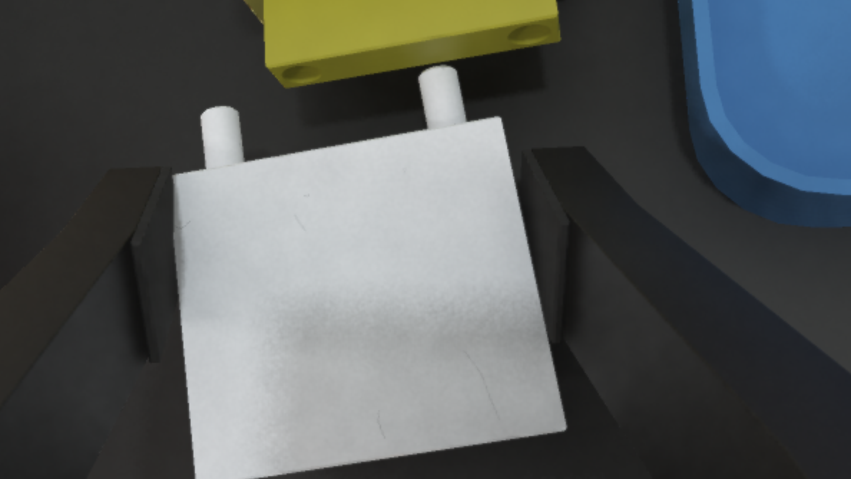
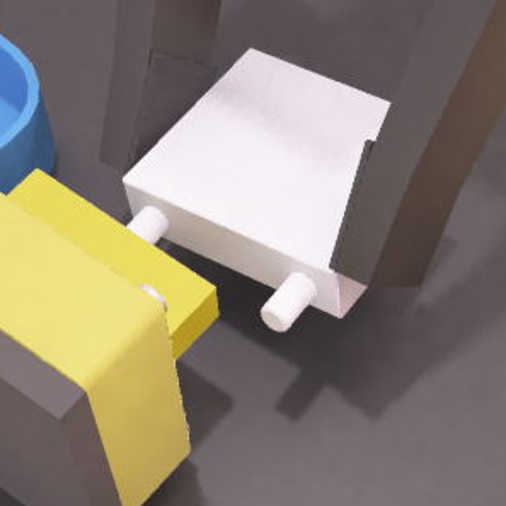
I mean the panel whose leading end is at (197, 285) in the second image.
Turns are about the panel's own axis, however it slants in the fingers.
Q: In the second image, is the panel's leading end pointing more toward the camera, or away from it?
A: Toward
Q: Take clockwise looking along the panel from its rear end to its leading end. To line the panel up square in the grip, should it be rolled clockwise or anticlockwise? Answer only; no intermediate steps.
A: Clockwise
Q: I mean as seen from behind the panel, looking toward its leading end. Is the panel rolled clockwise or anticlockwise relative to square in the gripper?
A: Anticlockwise
